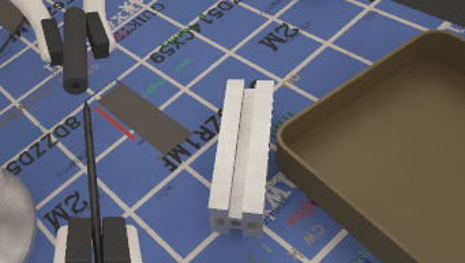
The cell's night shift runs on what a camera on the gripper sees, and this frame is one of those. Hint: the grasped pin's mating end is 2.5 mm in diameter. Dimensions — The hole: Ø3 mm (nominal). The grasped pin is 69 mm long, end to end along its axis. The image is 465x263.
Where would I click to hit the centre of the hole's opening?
(75, 86)
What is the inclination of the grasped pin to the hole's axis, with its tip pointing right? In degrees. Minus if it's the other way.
-2
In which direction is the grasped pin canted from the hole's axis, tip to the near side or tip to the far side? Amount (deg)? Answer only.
2° to the near side
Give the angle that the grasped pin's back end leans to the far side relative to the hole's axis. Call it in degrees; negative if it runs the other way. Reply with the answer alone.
2
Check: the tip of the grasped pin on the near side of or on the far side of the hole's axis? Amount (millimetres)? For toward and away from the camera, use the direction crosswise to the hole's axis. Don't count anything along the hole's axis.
4.9 mm to the near side
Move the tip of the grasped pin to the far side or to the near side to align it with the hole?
Far side
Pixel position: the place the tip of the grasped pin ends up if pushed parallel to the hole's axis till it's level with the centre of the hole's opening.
(85, 75)
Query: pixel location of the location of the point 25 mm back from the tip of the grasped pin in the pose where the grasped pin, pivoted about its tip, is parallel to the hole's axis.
(87, 164)
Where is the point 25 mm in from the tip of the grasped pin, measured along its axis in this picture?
(91, 166)
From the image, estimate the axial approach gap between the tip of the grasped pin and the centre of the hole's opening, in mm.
11.9
